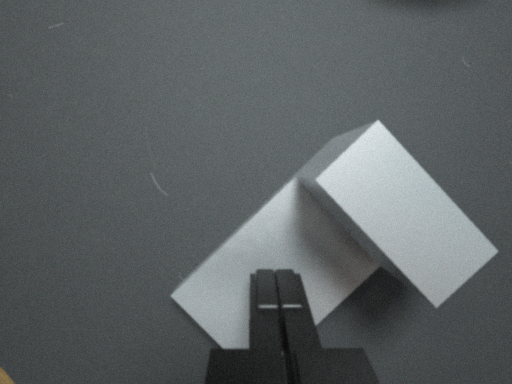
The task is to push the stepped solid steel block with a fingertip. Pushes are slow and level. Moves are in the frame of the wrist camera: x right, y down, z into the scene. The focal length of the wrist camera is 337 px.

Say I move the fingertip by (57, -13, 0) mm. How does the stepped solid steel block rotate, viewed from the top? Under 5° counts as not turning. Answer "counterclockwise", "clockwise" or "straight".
counterclockwise

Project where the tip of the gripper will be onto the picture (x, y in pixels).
(400, 259)

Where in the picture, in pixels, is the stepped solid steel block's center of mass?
(332, 235)

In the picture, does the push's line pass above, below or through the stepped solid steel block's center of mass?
Below it
